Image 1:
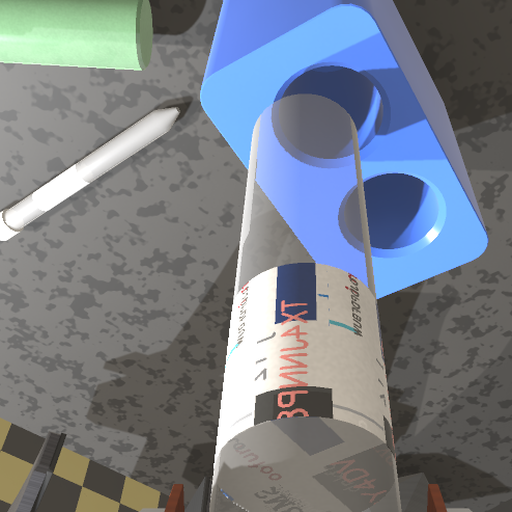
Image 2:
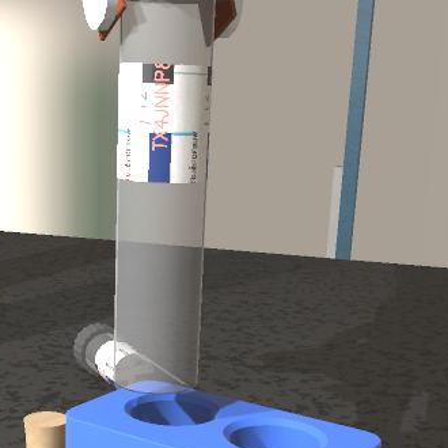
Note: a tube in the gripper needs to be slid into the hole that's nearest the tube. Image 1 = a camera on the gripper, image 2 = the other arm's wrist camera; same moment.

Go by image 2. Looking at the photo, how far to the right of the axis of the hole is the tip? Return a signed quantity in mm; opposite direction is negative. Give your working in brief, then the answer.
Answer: Tip at (155, 382), hole at (172, 408)
Gap along the axis ≈ 9.1 mm
Pushed straight in, it lands at (154, 412)
Its miss has a component of 18.1 px to the left
Scale that way ≈ 3.37 px/mm
Offset = 18.1 / 3.37 = 5.4 mm
Final answer: -5.4

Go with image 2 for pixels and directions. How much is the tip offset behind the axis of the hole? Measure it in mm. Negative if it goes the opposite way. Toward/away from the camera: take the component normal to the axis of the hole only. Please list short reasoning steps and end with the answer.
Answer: Image 2: tip at (155, 382), hole at (172, 408)
Image 1: tip at (304, 139), hole at (331, 117)
Let g be the gap along the axis, d the offset away from image 2's camera, and s the offset to the right in image 2
s ≈ -5.4 mm
In image 2 it looks 7.4 mm out along the axis: 0.94 g + 0.33 d = 7.4
In image 1 it looks 4.6 mm out along the axis: 0.48 g - 0.75 d + 0.45 s = 4.6
Solving: g = 9.1 mm, d = -3.5 mm
Final answer: -3.5

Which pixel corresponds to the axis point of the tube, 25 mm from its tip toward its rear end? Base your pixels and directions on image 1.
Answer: (305, 201)

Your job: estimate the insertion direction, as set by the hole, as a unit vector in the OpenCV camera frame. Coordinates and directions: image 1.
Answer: [0.00, -0.61, 0.79]

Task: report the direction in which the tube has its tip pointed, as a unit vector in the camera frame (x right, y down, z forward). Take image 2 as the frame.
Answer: [-0.03, 0.96, 0.29]

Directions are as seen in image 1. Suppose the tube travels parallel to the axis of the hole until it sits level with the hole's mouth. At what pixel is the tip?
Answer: (304, 120)
